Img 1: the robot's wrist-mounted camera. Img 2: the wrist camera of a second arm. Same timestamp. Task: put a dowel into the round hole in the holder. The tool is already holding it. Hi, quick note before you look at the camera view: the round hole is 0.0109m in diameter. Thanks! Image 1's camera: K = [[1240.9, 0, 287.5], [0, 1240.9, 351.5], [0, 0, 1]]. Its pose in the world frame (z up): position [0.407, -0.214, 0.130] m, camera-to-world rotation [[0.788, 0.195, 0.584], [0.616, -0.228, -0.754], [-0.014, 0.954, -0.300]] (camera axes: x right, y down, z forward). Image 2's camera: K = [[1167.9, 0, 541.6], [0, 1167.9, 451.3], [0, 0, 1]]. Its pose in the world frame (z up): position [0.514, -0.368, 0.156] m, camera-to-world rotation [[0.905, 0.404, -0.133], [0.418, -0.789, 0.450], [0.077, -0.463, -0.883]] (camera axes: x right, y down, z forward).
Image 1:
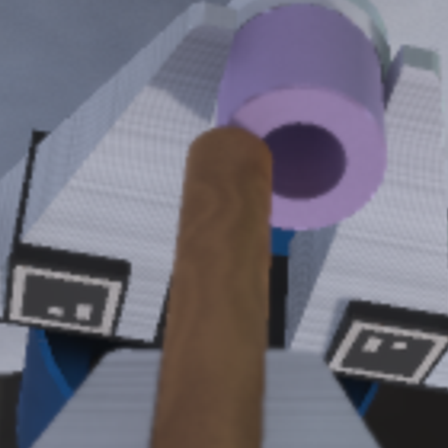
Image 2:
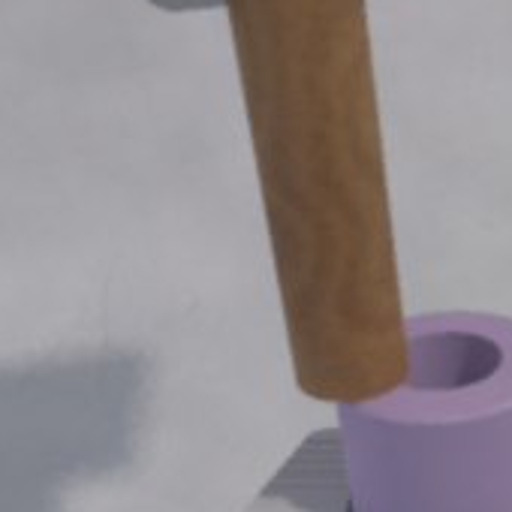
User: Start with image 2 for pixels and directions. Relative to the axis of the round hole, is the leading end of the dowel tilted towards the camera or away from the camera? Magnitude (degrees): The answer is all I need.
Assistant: 0°
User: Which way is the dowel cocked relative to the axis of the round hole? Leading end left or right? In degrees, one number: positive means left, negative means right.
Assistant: 0
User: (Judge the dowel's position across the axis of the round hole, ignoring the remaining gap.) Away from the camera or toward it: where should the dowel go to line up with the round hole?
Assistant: Away from it
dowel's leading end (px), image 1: (229, 163)
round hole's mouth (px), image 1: (300, 162)
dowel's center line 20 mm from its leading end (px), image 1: (221, 272)
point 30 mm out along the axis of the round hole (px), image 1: (299, 335)
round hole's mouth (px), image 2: (443, 360)
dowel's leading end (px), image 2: (352, 373)
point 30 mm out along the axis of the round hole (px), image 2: (408, 19)
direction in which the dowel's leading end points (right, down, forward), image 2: [0.04, 0.83, 0.56]
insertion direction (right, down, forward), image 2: [0.04, 0.83, 0.56]
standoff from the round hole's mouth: 0 mm
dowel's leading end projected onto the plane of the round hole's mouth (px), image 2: (353, 374)
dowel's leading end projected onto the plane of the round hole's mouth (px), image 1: (229, 162)
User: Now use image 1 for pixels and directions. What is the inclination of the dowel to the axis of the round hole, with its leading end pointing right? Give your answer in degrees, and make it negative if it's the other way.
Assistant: 0
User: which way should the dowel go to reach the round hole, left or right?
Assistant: right
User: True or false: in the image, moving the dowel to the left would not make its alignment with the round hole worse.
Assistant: False
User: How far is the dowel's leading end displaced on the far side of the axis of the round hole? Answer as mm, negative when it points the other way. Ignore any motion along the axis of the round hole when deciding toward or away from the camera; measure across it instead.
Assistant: 0
